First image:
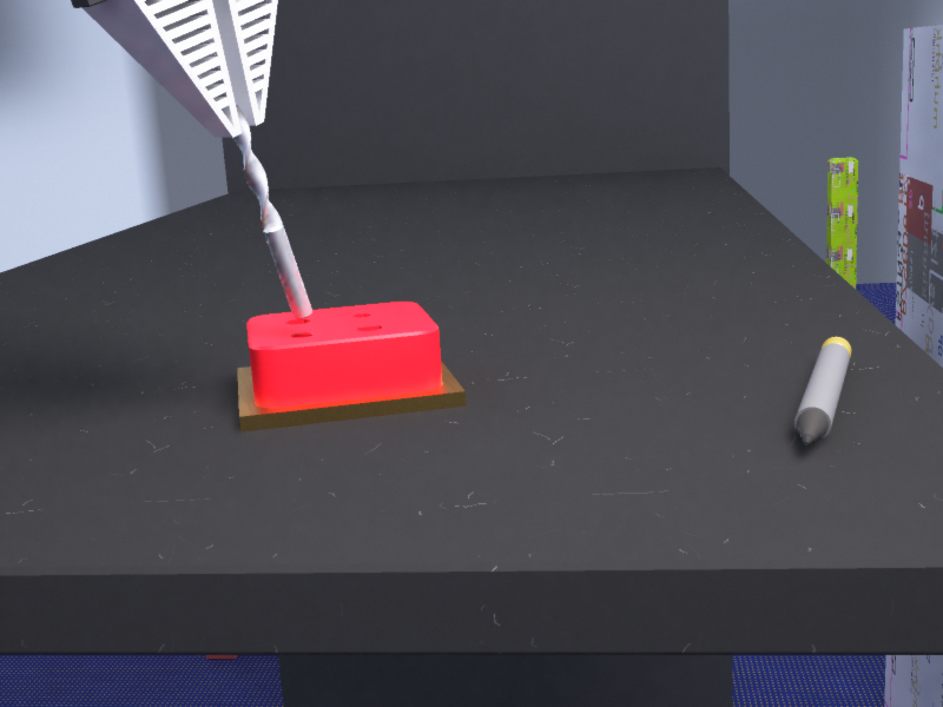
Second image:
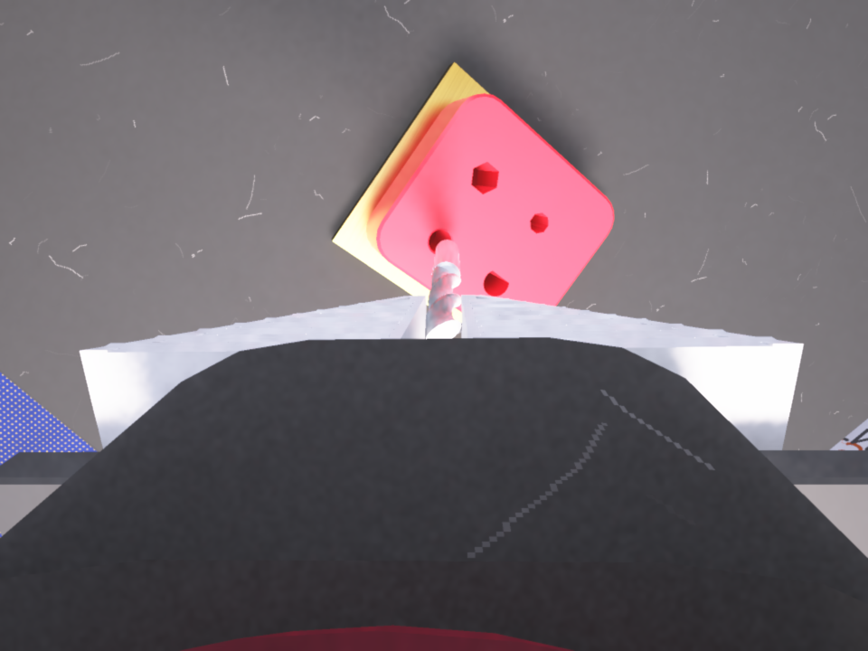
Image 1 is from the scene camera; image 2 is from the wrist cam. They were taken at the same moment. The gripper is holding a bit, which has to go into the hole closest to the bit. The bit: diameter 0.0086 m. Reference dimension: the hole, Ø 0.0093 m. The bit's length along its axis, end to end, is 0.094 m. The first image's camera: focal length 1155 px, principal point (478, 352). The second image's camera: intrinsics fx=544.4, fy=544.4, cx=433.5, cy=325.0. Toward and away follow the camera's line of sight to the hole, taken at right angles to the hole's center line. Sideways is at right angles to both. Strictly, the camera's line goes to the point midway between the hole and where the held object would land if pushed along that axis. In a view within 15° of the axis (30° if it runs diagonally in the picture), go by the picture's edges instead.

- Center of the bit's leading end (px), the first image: (303, 315)
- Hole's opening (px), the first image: (302, 335)
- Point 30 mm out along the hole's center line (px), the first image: (295, 266)
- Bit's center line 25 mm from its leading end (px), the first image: (285, 263)
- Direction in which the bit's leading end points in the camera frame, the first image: [0.23, 0.86, 0.45]
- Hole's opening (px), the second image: (440, 241)
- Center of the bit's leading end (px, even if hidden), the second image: (447, 250)
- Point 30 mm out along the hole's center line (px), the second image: (465, 254)
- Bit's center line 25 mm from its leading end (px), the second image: (446, 264)
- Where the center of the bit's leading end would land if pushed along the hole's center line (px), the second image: (440, 247)
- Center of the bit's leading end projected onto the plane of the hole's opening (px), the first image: (305, 335)
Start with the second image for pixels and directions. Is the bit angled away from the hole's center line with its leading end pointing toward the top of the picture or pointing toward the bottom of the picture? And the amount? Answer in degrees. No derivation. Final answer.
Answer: 9° up
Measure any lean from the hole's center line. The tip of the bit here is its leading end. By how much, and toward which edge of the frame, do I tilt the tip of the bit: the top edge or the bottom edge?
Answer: 9° toward the bottom edge
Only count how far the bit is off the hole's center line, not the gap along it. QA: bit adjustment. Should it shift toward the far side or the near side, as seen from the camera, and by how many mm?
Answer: Near side, 1 mm
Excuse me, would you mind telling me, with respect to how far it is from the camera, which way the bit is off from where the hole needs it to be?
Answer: Too far from the camera
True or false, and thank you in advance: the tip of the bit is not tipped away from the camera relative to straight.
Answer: False
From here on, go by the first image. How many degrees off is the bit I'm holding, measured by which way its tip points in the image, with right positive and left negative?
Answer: 13°
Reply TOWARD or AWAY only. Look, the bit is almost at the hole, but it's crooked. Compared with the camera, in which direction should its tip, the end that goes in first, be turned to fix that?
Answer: TOWARD
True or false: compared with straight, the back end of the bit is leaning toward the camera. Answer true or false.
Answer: true
